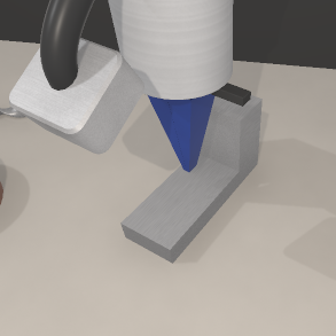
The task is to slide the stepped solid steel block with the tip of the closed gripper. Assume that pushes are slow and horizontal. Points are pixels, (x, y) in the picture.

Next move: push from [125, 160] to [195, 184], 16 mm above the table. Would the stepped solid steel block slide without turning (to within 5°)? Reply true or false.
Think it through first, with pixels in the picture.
In the picture, it goes mostly right.
The center of mass is at [209, 162]. Projected to the push's height, it's at [210, 170].
The push's line passes below the center of mass.
Pushing right, below the center of mass, turns it counterclockwise.
Answer: false
